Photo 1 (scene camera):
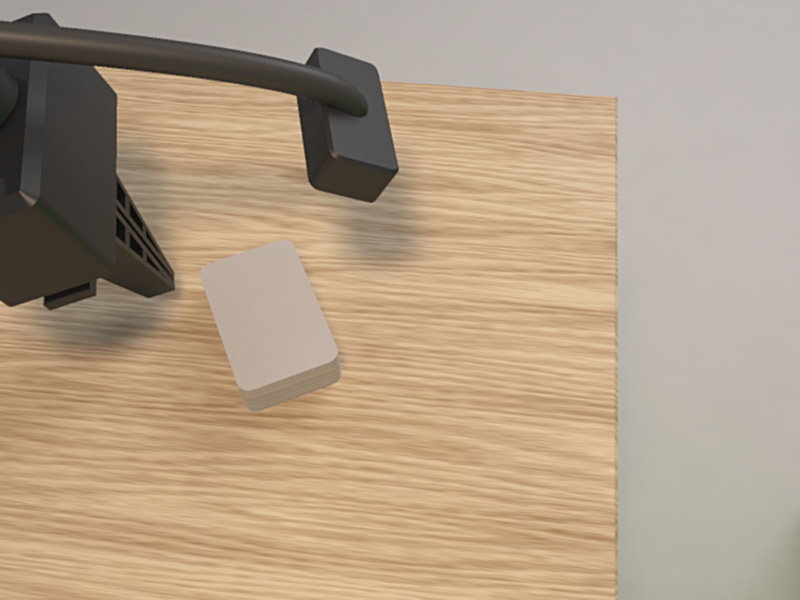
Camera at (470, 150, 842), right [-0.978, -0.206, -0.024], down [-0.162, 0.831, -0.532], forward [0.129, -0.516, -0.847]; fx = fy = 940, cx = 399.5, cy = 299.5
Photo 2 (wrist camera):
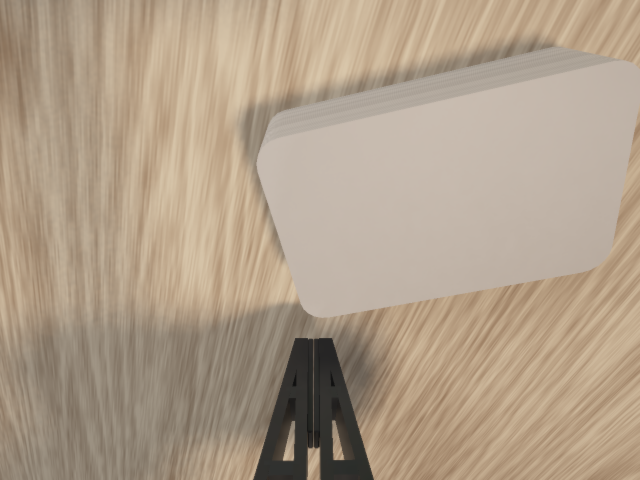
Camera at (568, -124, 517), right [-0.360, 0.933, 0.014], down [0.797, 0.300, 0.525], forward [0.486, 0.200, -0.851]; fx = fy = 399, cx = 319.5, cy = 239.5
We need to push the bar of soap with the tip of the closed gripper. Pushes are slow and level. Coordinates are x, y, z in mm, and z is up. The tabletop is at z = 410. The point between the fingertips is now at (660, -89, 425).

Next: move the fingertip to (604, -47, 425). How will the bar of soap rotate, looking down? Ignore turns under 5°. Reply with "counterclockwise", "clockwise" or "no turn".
counterclockwise

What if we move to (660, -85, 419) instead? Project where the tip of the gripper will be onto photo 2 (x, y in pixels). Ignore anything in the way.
(325, 339)

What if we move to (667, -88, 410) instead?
(309, 333)

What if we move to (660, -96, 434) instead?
(293, 366)

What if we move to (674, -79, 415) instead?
(326, 362)

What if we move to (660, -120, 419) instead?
(225, 312)
